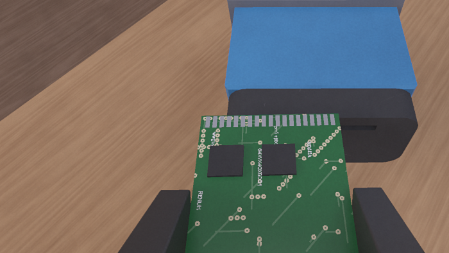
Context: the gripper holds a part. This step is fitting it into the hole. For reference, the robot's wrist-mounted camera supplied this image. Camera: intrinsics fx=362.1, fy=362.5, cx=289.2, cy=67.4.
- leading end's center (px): (270, 115)
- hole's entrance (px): (313, 128)
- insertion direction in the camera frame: [0.00, -0.79, 0.61]
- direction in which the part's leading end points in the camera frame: [-0.04, -0.79, 0.61]
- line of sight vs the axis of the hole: 62°
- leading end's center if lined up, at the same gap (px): (314, 138)
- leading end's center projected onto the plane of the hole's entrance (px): (271, 104)

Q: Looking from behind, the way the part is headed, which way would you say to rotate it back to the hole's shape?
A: Counterclockwise.

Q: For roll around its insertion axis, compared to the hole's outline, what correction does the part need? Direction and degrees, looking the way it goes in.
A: Counterclockwise 2°

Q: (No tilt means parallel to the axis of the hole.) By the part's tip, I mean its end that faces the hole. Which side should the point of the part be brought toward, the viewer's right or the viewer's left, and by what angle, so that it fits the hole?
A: The viewer's right, 2°

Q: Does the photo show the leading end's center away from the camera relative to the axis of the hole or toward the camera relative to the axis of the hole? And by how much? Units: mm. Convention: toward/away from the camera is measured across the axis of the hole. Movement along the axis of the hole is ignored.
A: toward, 15.3 mm

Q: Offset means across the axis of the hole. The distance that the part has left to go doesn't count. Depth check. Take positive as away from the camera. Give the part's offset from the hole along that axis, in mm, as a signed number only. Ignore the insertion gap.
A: -15.3
